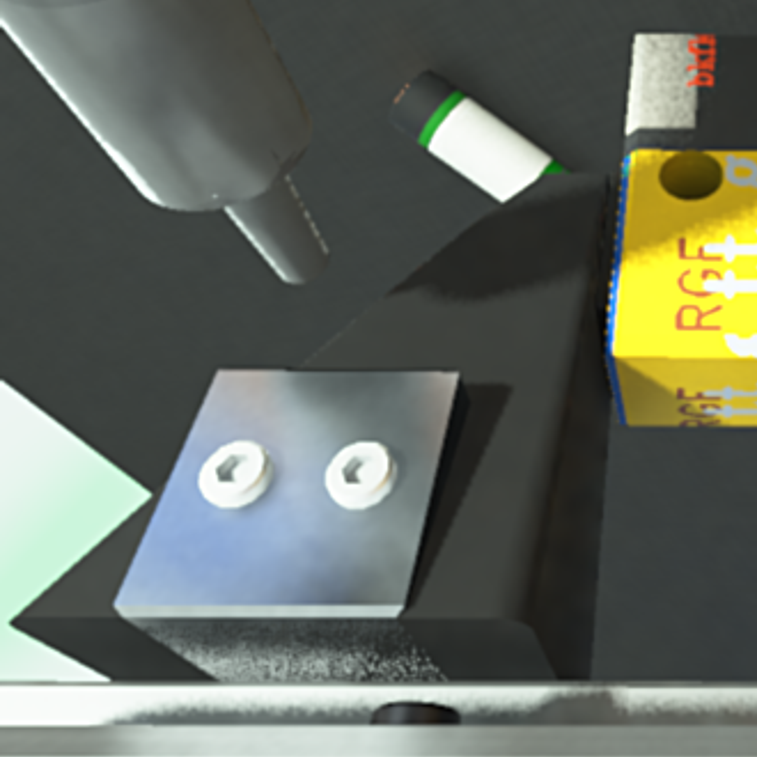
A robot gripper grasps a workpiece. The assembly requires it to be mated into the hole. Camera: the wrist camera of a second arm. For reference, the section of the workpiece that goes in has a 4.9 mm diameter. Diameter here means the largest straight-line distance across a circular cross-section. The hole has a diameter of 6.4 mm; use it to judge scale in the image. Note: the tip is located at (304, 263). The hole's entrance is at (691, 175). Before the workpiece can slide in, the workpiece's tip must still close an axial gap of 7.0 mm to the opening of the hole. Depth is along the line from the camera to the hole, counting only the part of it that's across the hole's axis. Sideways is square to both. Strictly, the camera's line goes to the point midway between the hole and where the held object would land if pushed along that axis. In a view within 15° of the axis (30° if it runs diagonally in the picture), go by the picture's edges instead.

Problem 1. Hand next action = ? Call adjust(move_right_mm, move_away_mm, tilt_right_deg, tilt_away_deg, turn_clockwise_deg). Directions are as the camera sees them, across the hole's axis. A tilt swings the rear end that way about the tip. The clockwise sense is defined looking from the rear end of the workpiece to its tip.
adjust(34.1, 3.2, 0, 0, 0)
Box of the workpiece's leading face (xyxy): [279, 243, 329, 283]
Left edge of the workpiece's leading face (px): (278, 270)
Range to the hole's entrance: 8.7 cm
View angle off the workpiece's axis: 41 deg
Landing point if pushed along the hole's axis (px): (333, 307)
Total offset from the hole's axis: 34 mm
